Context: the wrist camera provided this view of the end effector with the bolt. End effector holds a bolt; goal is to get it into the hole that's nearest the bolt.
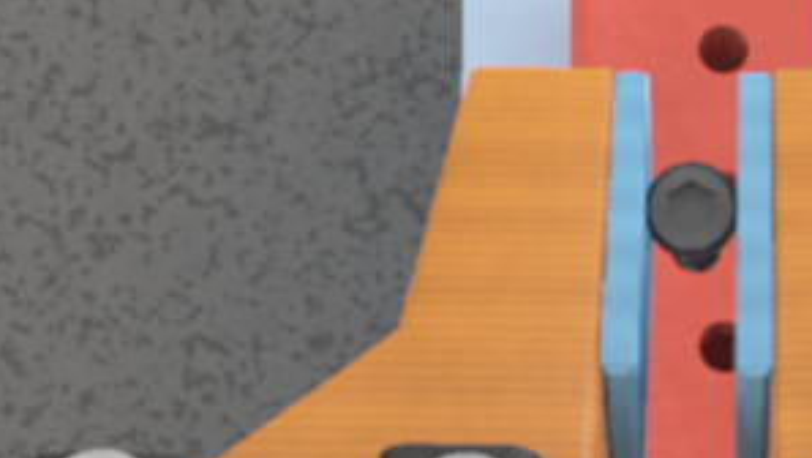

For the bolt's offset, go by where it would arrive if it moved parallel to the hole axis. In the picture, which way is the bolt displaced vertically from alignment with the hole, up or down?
Up
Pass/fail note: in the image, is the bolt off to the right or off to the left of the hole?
Off to the left
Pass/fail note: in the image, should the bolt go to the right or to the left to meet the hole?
To the right
